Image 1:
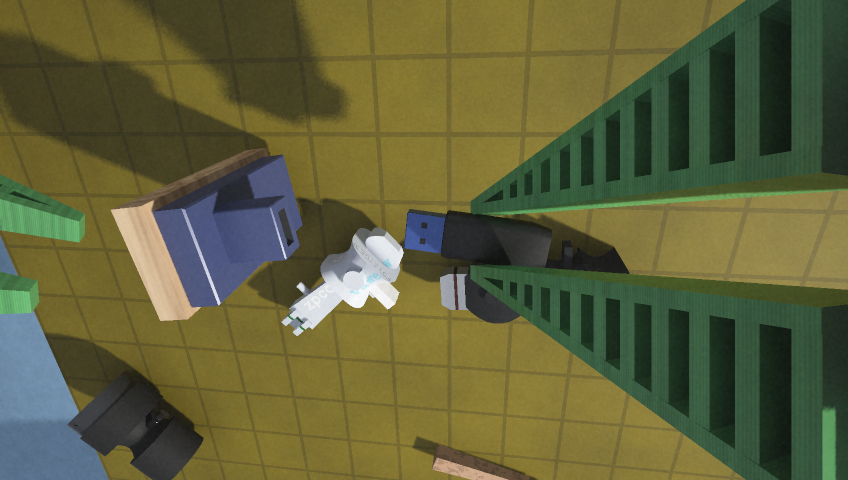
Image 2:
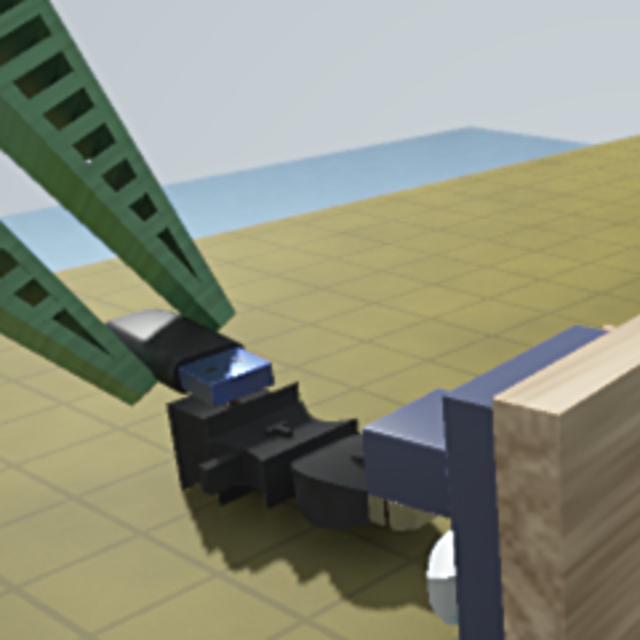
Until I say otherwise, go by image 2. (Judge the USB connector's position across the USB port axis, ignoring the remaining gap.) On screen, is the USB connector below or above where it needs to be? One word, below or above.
above
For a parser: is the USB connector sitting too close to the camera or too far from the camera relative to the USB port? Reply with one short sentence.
It is too far from the camera.
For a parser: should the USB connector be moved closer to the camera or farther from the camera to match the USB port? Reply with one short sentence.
It should be moved closer to the camera.
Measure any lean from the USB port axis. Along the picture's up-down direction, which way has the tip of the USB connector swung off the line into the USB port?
Downward
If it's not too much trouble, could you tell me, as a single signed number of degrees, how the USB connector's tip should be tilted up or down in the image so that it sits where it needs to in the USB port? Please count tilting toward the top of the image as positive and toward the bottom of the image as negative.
+7°
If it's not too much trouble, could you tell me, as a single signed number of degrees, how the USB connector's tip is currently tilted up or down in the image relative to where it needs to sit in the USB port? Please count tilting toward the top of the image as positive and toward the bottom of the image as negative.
-7°
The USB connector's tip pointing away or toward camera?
toward
